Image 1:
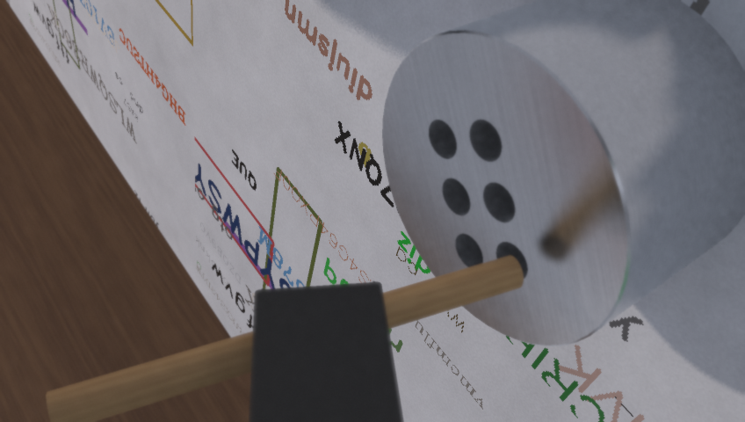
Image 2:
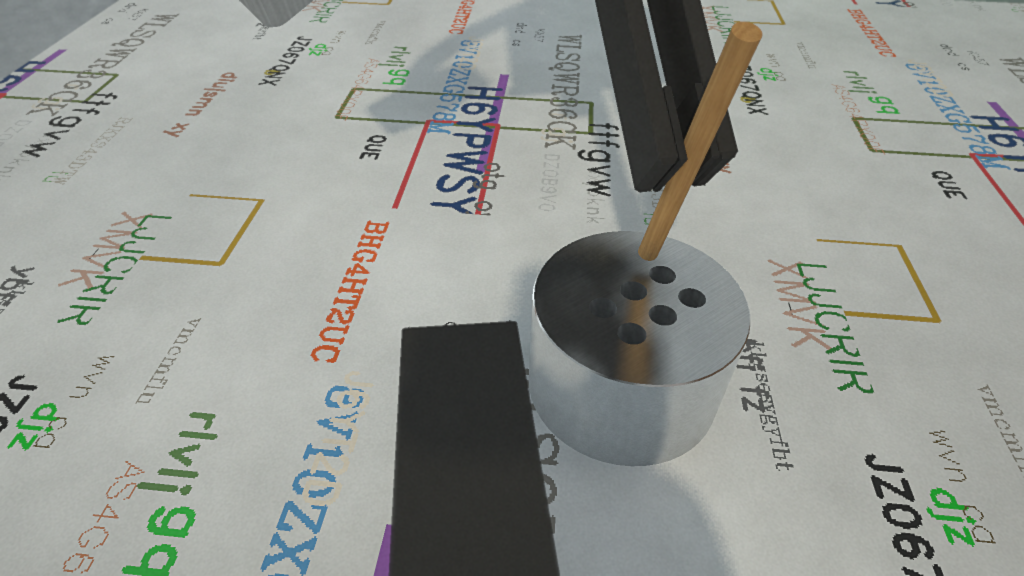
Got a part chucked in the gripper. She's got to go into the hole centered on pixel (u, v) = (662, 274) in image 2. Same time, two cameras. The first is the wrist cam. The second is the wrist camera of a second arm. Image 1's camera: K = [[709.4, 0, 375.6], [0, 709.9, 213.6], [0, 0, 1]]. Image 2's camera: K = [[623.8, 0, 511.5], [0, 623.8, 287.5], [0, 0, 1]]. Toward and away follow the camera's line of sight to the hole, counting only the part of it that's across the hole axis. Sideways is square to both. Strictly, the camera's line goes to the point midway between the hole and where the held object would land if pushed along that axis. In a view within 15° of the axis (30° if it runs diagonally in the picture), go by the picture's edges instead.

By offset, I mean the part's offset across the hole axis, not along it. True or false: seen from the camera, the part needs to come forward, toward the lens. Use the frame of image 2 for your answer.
True
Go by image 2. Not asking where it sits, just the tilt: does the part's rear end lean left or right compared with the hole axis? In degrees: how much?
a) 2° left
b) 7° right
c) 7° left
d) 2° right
b
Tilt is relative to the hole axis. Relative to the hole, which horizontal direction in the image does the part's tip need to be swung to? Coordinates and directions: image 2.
Right
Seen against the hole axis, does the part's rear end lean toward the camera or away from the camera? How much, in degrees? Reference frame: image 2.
Toward, 13°
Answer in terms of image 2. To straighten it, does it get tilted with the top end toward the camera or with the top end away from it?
Top away
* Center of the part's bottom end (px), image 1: (514, 271)
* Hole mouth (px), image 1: (511, 261)
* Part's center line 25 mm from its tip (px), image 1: (361, 318)
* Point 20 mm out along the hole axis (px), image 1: (417, 316)
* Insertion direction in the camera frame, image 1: [0.78, -0.37, 0.50]
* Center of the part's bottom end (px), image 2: (648, 252)
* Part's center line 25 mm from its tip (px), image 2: (676, 189)
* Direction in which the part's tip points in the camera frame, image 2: [-0.06, 0.50, 0.86]
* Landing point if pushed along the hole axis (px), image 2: (645, 265)
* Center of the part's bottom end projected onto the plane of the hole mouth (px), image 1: (534, 259)
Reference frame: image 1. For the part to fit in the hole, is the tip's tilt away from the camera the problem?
No
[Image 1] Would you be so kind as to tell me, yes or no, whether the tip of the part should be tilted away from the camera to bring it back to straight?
Yes
